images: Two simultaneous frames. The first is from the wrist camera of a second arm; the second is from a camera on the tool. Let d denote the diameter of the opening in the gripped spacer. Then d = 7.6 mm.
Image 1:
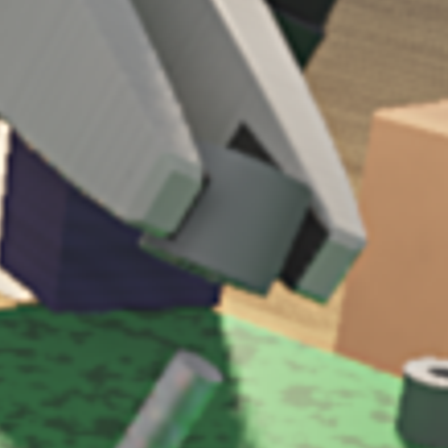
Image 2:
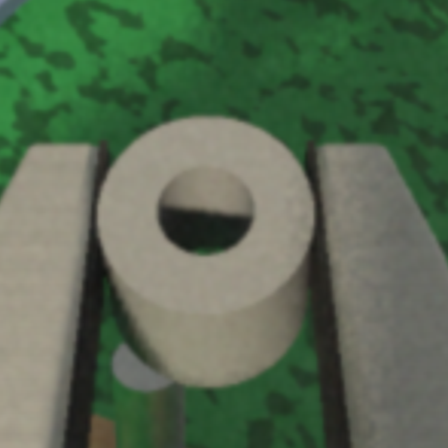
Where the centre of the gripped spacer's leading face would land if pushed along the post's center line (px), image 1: (158, 344)
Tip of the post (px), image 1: (199, 366)
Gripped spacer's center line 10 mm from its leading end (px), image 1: (236, 193)
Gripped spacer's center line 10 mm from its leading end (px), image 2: (206, 232)
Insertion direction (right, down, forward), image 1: [-0.45, 0.77, 0.45]
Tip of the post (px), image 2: (147, 362)
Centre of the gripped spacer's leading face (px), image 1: (203, 272)
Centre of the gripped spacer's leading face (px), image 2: (209, 289)
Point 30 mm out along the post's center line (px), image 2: (140, 85)
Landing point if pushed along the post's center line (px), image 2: (209, 378)
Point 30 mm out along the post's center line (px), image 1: (334, 154)
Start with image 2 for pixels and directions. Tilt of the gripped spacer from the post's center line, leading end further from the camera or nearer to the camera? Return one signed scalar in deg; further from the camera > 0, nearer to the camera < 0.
20
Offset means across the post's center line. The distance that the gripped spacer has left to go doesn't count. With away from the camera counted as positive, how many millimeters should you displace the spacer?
2 mm
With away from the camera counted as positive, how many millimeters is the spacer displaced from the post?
-2 mm
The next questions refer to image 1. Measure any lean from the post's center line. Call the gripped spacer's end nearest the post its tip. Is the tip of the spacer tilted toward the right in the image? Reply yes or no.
yes
